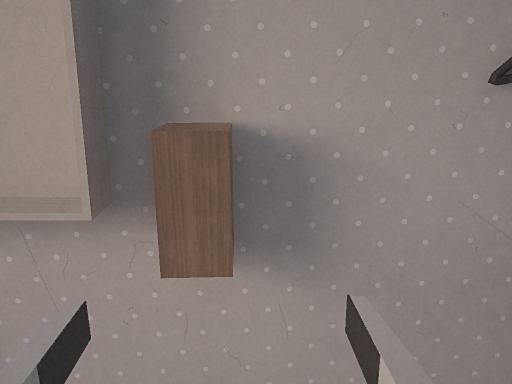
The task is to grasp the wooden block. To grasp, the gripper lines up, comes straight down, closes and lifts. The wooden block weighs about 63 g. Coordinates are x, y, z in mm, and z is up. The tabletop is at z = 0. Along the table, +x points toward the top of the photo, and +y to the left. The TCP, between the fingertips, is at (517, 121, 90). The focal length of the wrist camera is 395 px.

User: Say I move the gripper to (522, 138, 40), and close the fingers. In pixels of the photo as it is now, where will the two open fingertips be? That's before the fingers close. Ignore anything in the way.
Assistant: (92, 252) and (286, 248)

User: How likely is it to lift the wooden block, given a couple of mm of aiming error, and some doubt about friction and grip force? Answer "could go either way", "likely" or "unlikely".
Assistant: could go either way

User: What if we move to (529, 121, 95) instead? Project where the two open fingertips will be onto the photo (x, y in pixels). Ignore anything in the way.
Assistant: (80, 297) and (350, 290)

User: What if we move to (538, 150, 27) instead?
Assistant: (74, 213) and (261, 209)

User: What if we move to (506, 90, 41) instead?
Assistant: (193, 282) and (382, 277)

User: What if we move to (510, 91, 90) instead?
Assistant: (173, 335) and (423, 328)
